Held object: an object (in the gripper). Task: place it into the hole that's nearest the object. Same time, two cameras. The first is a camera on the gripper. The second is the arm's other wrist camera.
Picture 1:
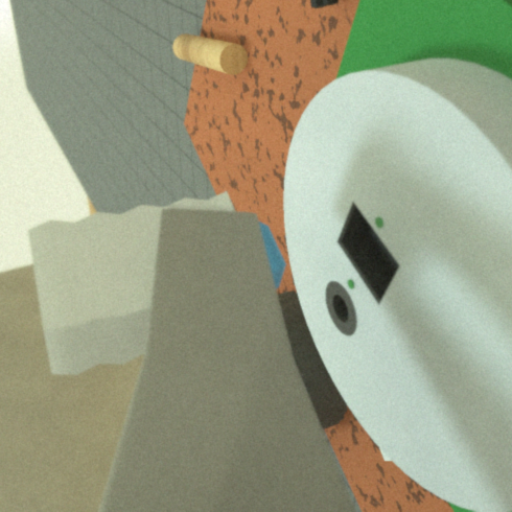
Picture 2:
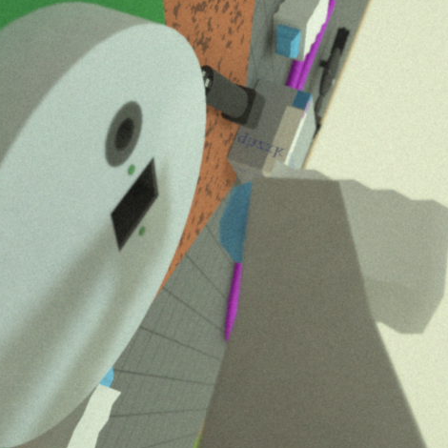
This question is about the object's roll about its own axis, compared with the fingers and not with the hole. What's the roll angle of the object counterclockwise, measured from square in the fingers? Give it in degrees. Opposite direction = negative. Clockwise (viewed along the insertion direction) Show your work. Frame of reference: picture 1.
Across its tip, its midline runs from (265, 237) to (282, 275)
Square in the fingers, that would run from (265, 237) to (282, 275)
So it's rolled about 0°
=> 0

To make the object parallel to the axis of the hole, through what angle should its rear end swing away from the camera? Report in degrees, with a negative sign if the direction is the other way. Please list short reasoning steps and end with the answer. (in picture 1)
Tip at (273, 255)
30 mm back along its center line: (111, 287)
If it were straight, that would be at (115, 300)
The difference has a component of 1.2 px away from the camera
At about 0.9 px/mm, that's 1.2 / 0.9 = 1.3 mm
Its rear end leans asin(1.3 / 30) = 2° that way, so its tip points towards the camera
=> -2

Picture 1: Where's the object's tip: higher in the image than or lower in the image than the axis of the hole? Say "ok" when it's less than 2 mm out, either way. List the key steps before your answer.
Tip at (273, 255), hole at (366, 253)
Gap along the axis ≈ 17.1 mm
Pushed straight in, it lands at (353, 233)
Its miss has a component of 22.6 px up in the image
Scale that way ≈ 5.31 px/mm
Offset = 22.6 / 5.31 = 4.3 mm
=> Higher

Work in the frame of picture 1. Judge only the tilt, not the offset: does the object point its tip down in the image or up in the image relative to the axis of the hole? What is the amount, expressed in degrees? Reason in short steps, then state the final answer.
Tip at (273, 255)
30 mm back along its center line: (111, 287)
If it were straight, that would be at (115, 300)
The difference has a component of 14.1 px up in the image
At about 5.92 px/mm, that's 14.1 / 5.92 = 2.4 mm
Its rear end leans asin(2.4 / 30) = 5° that way, so its tip points down in the image
=> Down, 5 degrees

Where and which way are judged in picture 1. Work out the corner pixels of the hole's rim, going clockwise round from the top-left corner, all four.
(353, 204), (397, 265), (378, 301), (338, 242)

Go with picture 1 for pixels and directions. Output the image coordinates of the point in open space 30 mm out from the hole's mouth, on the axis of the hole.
(219, 296)

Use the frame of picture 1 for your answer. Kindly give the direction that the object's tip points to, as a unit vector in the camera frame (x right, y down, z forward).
[0.95, -0.16, 0.26]

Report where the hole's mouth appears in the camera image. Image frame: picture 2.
(136, 203)

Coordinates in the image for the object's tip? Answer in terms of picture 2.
(226, 214)

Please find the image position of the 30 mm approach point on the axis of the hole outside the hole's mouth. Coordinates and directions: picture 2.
(279, 255)

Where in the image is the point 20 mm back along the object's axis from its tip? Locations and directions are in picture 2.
(325, 241)

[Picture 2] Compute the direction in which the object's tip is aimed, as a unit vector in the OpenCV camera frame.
[-0.96, -0.25, 0.10]

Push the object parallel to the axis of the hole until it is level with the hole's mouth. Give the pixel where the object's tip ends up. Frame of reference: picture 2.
(149, 187)

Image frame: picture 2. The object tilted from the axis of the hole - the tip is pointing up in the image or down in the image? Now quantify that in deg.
Down, 4 degrees
